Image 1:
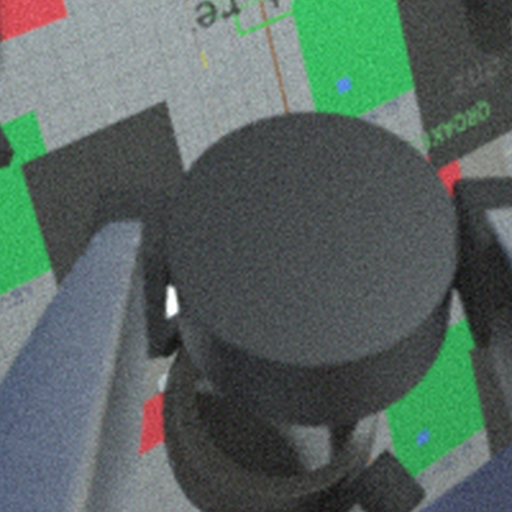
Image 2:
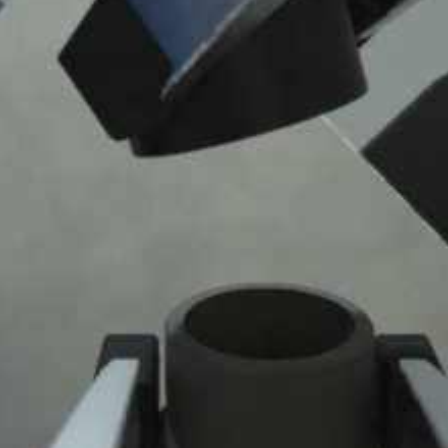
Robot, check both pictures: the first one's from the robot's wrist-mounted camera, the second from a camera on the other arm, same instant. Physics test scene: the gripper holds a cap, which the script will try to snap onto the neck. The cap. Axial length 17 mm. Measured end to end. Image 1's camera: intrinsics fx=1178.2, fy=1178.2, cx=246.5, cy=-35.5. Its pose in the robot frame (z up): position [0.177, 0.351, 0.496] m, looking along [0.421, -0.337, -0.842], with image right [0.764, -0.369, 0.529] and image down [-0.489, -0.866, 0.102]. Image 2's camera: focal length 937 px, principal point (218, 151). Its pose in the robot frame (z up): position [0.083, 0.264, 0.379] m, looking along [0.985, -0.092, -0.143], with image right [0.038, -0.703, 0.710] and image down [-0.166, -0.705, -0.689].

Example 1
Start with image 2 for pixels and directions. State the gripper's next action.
Swing the cap's rear end 16° right and 5° towards the camera, pivoting on its leading end. Move the cap 3.4 mm right and 6.0 mm towards the camera. Then push it straight on.
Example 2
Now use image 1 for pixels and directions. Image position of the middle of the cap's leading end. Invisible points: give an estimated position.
(312, 294)
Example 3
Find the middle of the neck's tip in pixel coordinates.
(279, 384)
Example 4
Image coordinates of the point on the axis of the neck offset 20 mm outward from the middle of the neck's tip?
(289, 358)
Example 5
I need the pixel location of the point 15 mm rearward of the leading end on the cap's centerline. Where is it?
(310, 236)
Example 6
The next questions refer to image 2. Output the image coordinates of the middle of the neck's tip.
(268, 320)
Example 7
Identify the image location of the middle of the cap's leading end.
(249, 121)
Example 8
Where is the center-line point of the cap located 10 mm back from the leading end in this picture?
(233, 61)
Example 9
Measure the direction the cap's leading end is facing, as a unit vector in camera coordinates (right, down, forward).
[0.27, 0.95, 0.13]
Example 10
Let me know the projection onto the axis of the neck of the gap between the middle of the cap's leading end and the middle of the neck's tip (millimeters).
31.6 mm
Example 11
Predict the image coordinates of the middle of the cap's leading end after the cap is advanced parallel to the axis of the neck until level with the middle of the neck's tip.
(248, 305)
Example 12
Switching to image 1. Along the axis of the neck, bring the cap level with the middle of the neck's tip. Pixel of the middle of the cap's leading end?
(293, 344)
